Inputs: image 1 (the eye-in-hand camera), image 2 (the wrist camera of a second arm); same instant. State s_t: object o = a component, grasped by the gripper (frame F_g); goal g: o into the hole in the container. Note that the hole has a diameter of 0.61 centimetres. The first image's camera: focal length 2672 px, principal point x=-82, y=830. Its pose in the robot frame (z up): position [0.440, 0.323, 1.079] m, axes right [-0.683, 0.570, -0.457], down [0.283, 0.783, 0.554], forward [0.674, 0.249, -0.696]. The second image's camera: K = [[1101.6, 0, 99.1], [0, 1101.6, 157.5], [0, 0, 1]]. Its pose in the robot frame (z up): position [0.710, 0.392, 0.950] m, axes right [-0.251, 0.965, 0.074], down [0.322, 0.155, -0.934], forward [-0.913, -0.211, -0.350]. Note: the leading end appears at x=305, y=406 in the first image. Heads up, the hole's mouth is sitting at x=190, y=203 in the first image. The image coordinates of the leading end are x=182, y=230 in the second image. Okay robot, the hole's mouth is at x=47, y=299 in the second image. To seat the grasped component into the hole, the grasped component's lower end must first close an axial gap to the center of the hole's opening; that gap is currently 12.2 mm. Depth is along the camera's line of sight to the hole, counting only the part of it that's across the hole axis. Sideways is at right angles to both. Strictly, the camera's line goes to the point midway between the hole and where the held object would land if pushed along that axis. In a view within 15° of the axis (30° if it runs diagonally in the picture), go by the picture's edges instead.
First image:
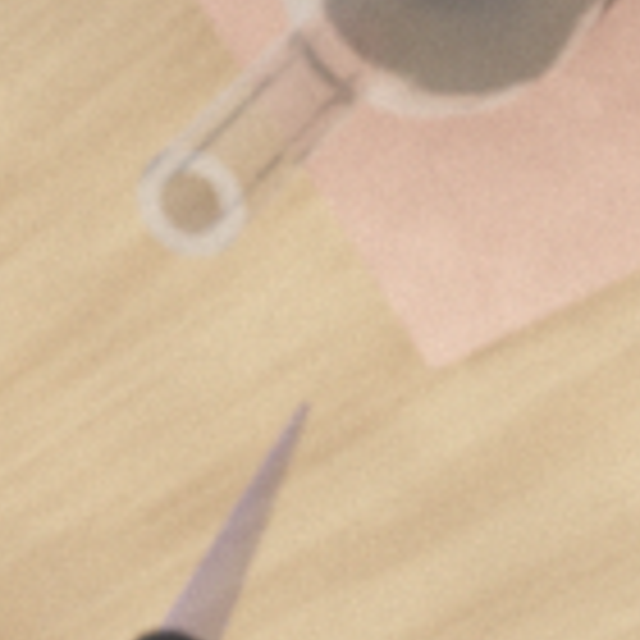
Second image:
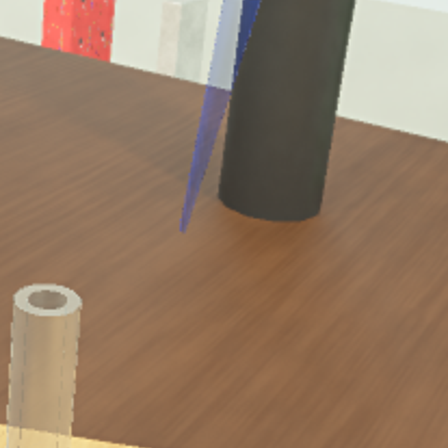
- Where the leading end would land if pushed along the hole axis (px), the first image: x=354, y=345
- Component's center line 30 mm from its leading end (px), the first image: x=202, y=612
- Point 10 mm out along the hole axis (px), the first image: x=145, y=248
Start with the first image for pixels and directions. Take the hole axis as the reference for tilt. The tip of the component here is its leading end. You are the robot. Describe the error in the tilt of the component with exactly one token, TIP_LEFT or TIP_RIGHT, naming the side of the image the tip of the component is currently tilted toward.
TIP_LEFT
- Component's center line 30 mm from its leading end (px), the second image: x=231, y=37
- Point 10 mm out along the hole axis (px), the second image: x=51, y=239
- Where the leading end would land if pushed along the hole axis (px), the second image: x=174, y=303
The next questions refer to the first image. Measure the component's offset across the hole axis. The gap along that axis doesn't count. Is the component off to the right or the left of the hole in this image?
The right
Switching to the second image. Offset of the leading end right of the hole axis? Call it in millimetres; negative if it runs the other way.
19.1
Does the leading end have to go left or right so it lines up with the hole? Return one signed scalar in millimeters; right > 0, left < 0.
-19.1
